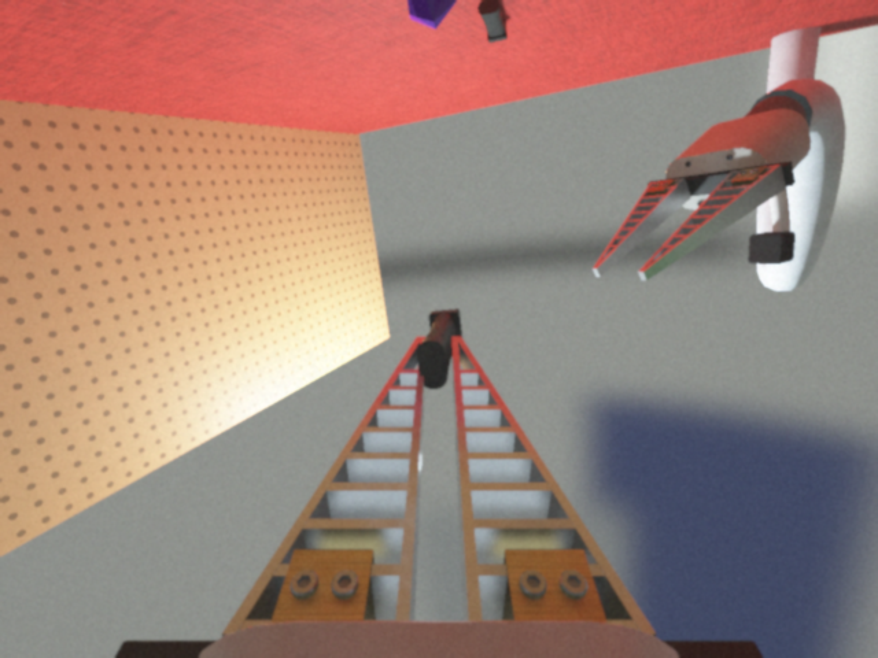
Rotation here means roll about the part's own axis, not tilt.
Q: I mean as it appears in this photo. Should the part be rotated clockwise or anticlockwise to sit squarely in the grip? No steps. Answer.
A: Clockwise
